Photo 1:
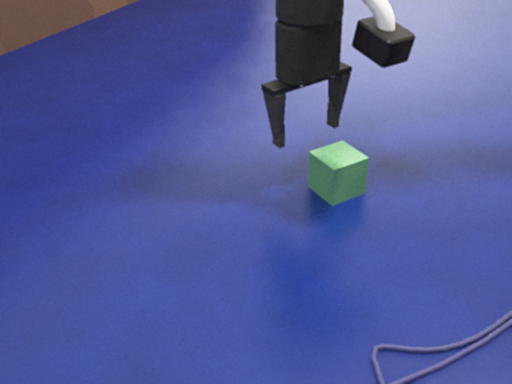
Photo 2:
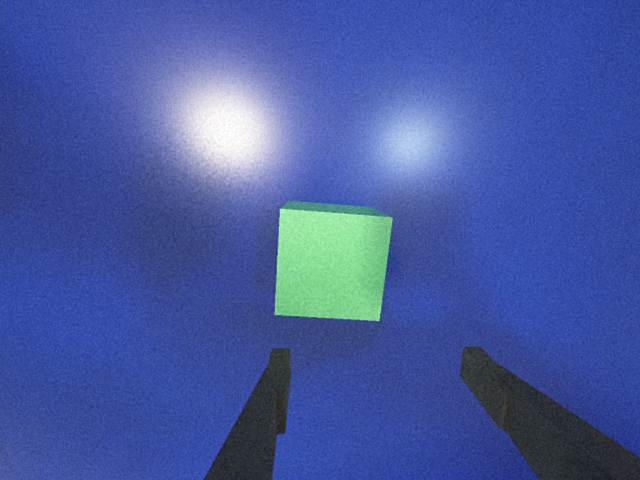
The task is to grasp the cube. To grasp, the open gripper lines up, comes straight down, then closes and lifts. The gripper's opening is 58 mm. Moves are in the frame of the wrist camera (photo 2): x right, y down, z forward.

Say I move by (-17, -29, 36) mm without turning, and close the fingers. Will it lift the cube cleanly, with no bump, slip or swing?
Yes

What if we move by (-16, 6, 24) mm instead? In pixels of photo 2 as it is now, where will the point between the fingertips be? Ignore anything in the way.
(326, 353)

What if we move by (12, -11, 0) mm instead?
(412, 330)
